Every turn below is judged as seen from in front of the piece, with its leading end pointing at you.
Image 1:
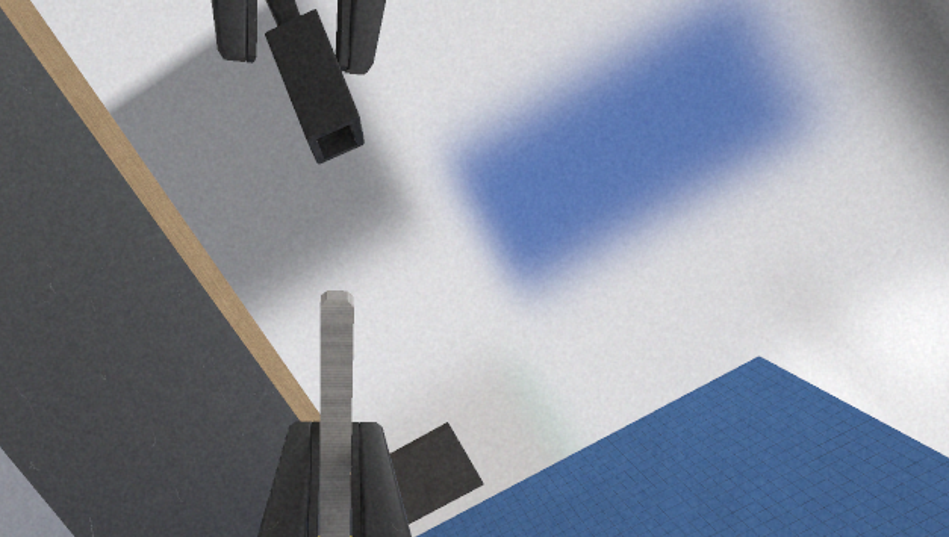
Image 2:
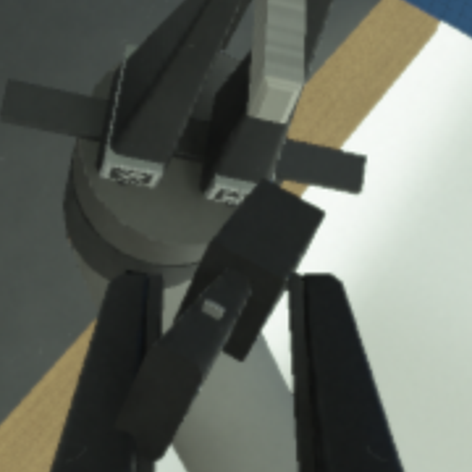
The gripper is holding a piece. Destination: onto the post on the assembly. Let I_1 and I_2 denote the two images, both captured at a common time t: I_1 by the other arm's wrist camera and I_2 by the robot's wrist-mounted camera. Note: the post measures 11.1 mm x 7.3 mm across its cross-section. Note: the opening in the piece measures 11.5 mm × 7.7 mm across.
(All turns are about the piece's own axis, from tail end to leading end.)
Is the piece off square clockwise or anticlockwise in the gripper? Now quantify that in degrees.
23° anticlockwise
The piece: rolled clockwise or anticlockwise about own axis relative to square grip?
Anticlockwise
